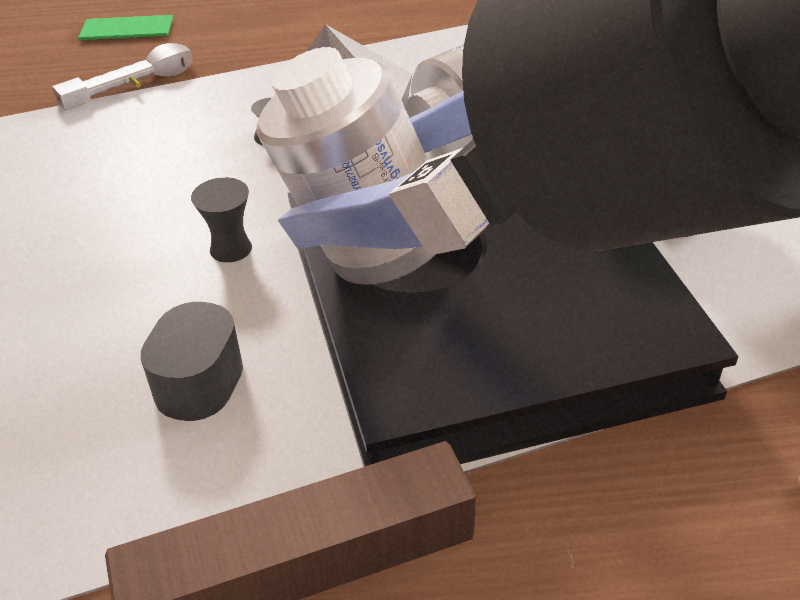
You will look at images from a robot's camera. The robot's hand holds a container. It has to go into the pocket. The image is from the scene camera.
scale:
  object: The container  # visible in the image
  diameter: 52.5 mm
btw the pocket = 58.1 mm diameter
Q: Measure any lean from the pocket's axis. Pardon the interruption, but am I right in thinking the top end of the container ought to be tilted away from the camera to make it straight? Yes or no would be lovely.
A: No
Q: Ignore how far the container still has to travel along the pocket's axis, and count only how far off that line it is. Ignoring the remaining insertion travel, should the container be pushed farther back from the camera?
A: Yes.
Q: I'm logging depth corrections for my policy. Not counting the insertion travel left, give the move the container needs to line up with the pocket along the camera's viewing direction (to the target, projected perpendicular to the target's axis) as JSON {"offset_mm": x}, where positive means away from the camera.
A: {"offset_mm": 10.3}
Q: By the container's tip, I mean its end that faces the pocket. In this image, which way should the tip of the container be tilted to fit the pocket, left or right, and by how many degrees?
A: Left, 20 degrees
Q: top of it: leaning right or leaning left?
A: left
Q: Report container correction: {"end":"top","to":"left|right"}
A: {"end":"top","to":"right"}
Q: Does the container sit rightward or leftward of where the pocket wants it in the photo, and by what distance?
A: Leftward, 8.1 mm
